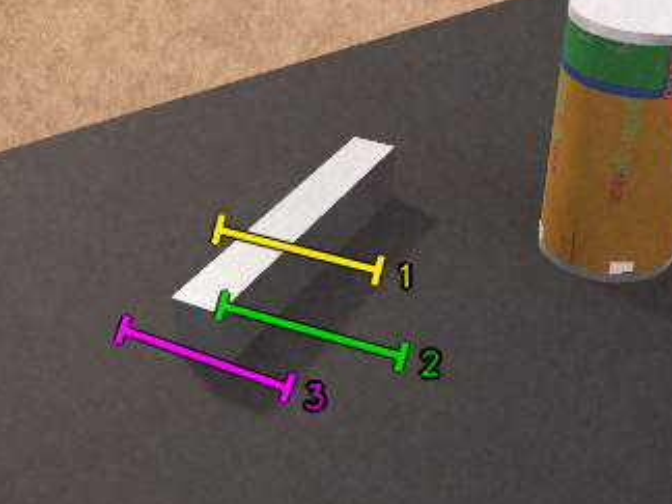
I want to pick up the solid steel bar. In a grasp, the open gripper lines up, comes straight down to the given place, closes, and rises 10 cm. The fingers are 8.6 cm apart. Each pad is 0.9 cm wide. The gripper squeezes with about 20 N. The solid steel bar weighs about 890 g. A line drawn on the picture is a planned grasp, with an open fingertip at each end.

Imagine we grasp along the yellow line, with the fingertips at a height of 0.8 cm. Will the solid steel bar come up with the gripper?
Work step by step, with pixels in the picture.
Open fingertips: (218, 229) and (377, 270)
Way in: clear.
The fingers overlap it by 2.2 cm from their tips.
Width at the pads: 2.3 cm
Once gripped, the pads press on it head-on.
Weight: about 890 g
Center of mass: (296, 240), 0.2 cm horizontally from the middle of where it's gripped
The pads can hold that.
Answer: Yes.
